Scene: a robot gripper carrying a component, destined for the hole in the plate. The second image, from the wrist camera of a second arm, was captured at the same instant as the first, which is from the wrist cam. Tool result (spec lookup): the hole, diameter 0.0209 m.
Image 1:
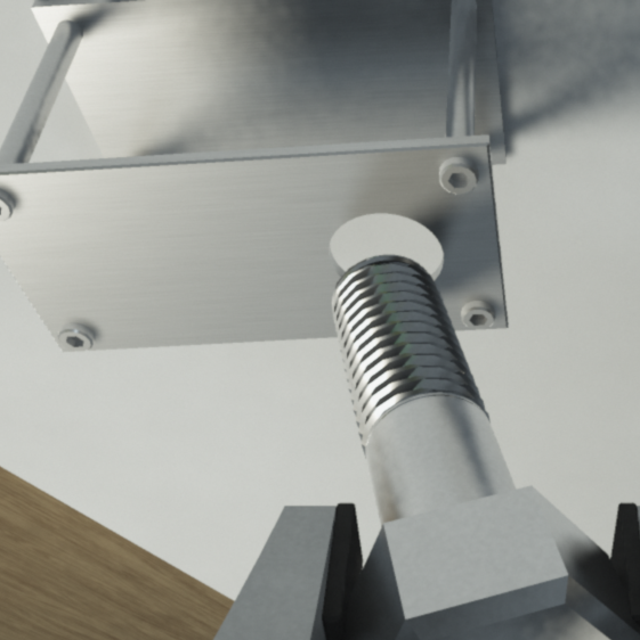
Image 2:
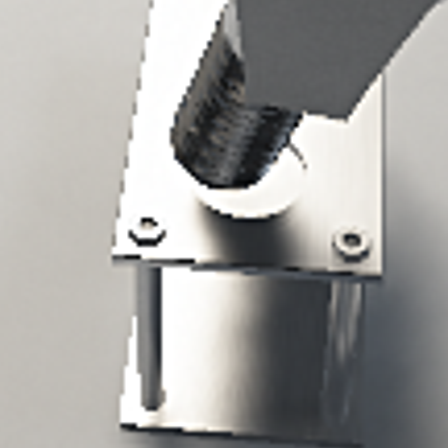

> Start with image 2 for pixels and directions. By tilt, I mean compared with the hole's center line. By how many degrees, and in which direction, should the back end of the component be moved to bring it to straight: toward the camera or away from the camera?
16°, away from the camera
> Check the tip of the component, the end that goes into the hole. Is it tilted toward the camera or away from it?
Away from it
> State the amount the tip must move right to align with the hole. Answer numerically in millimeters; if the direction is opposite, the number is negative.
5
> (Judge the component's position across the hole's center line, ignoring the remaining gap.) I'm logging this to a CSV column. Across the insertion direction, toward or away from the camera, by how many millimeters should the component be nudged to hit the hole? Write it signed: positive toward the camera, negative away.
1
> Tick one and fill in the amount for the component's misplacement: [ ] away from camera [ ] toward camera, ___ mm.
Away from camera, 1 mm
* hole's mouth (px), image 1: (386, 256)
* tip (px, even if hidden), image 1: (384, 299)
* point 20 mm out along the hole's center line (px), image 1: (378, 339)
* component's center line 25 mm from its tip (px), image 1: (408, 377)
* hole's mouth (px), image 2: (248, 170)
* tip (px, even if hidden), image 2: (222, 142)
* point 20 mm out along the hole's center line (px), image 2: (250, 93)
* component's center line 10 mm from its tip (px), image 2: (235, 117)
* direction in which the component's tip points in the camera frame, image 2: [-0.19, 0.53, 0.83]
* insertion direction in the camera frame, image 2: [0.01, 0.76, 0.65]
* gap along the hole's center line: 6 mm
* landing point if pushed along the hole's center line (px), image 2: (222, 166)
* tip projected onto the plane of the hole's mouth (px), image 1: (387, 274)
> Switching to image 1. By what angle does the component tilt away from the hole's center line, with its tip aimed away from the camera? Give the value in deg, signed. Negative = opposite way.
17
